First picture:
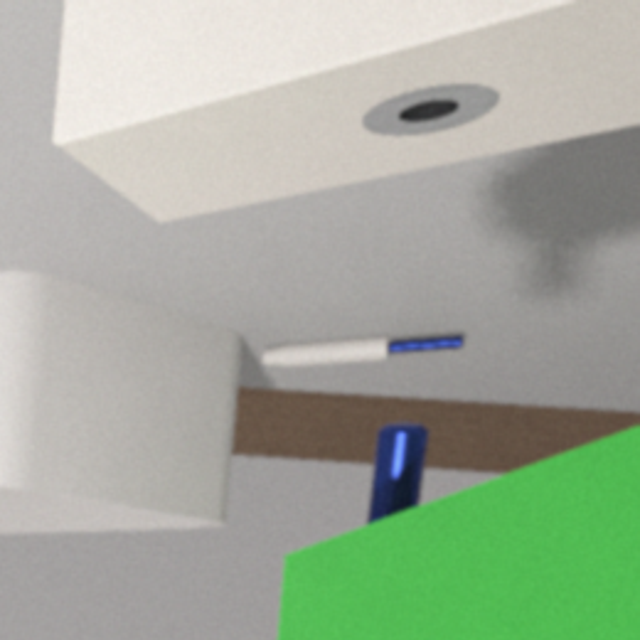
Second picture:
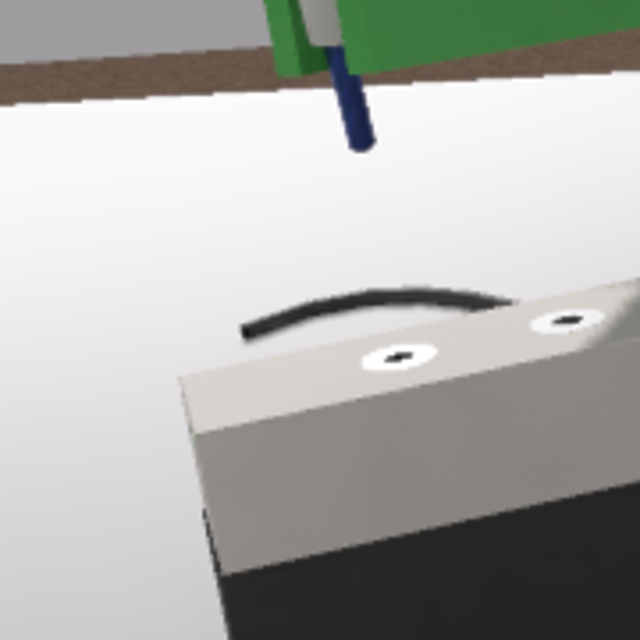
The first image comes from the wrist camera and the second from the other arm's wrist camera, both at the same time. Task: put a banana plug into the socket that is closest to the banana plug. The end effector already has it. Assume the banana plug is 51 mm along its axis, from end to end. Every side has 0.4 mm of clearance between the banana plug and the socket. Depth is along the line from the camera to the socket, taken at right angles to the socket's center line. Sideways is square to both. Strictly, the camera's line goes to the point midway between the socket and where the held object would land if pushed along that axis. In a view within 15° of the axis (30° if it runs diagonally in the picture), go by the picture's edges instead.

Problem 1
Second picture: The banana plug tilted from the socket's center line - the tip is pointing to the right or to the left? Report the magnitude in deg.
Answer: Right, 3°
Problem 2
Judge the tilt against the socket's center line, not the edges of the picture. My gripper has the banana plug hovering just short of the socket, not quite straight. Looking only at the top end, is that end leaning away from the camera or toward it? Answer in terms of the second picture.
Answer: Toward the camera.
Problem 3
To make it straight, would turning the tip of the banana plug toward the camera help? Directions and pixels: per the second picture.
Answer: Yes
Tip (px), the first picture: (404, 424)
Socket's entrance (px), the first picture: (428, 110)
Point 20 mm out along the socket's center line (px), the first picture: (410, 315)
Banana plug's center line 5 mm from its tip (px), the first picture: (397, 475)
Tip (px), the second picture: (363, 147)
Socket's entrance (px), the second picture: (398, 357)
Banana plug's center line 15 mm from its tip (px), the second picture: (340, 52)
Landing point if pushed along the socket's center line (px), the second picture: (400, 357)
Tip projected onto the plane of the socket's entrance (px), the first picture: (431, 111)
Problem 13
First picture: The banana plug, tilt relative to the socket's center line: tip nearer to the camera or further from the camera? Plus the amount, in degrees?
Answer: Nearer, 18°
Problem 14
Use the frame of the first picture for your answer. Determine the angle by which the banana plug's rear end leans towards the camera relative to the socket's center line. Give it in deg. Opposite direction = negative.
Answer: -18
